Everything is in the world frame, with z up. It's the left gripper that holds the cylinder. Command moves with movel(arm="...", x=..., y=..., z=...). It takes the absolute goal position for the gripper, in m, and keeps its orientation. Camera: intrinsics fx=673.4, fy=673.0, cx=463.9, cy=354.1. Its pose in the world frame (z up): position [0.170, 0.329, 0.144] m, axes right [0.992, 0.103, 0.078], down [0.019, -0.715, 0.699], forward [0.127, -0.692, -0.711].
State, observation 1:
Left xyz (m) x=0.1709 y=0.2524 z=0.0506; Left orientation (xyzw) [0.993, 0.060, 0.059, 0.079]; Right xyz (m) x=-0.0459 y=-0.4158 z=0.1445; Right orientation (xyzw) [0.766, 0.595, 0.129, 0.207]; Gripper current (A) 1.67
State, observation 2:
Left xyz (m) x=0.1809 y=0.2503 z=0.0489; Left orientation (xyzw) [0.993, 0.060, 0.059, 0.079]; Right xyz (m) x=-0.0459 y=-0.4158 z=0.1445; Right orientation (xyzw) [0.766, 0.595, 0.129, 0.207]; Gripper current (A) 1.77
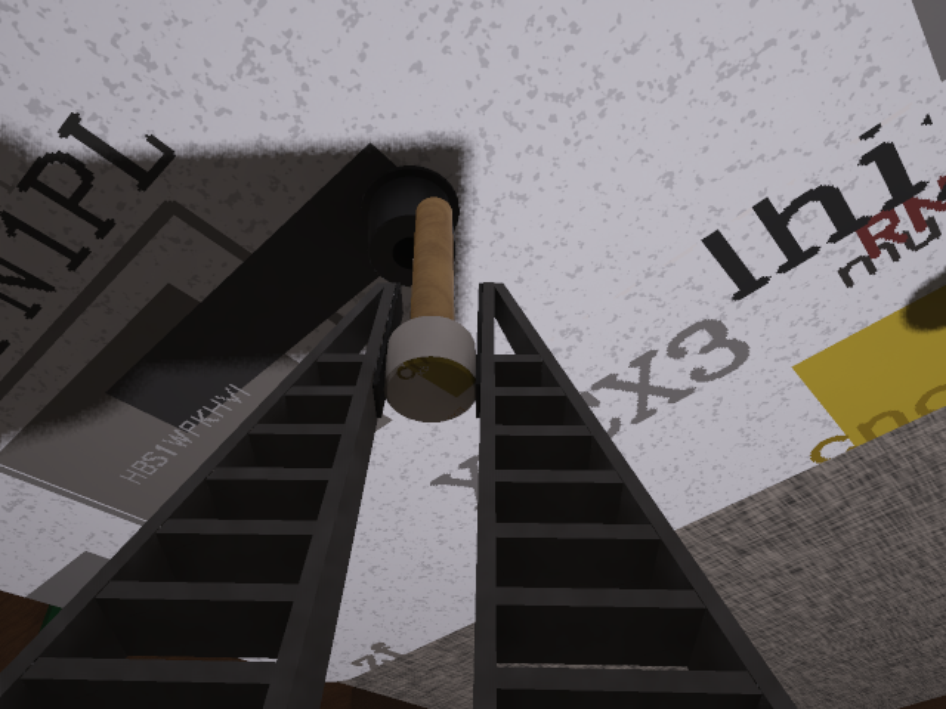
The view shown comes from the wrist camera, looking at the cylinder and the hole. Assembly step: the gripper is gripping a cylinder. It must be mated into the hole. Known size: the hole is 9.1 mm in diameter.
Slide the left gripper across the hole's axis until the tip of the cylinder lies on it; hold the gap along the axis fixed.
movel(arm="left", x=0.1770, y=0.2363, z=0.0489)
